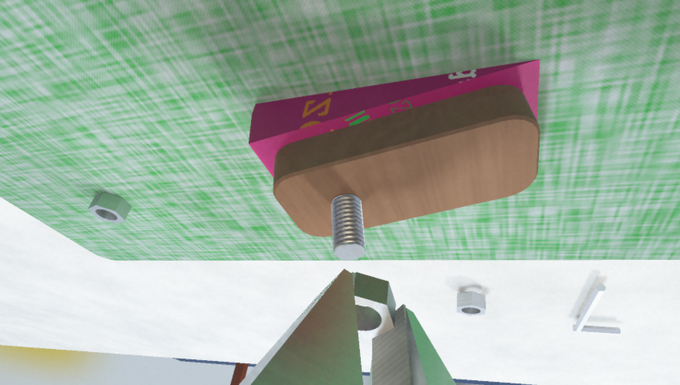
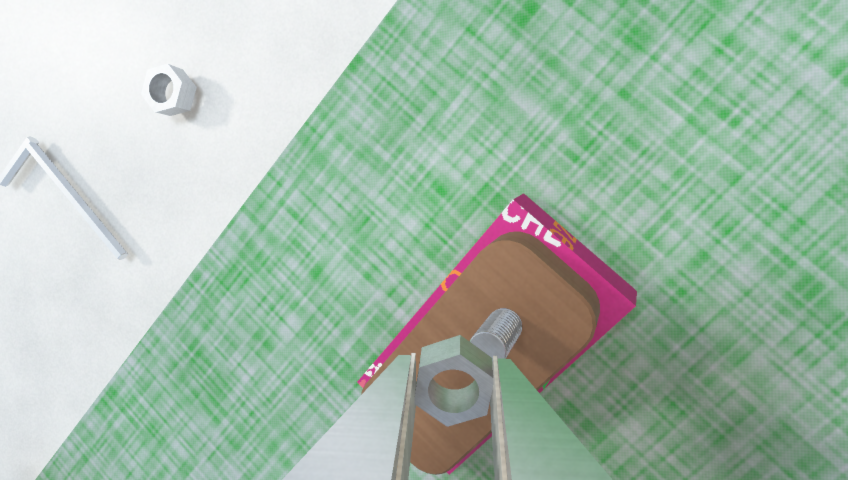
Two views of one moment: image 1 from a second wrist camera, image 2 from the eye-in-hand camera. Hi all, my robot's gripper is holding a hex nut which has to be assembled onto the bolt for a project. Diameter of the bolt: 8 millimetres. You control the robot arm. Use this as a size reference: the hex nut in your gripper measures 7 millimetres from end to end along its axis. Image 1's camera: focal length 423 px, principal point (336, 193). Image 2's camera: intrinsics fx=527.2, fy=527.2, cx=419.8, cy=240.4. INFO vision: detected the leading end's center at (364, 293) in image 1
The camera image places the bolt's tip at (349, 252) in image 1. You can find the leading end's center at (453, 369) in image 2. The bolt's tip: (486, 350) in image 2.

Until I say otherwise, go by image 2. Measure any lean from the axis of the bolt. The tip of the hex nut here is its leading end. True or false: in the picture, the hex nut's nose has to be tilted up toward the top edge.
False
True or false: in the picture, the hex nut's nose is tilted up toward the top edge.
True
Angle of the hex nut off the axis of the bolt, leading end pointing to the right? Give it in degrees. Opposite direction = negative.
-19
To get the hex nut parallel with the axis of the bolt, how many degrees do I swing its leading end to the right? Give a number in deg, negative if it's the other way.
19
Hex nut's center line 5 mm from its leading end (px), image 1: (362, 311)
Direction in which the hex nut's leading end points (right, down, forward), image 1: [0.16, -0.58, 0.79]
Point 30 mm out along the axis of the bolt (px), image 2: (429, 431)
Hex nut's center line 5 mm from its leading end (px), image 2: (453, 385)
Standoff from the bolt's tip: 9.8 mm
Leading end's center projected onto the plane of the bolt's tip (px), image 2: (470, 348)
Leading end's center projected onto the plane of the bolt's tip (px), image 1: (361, 255)
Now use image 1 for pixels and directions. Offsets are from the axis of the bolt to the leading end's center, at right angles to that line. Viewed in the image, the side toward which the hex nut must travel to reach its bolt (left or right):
Left
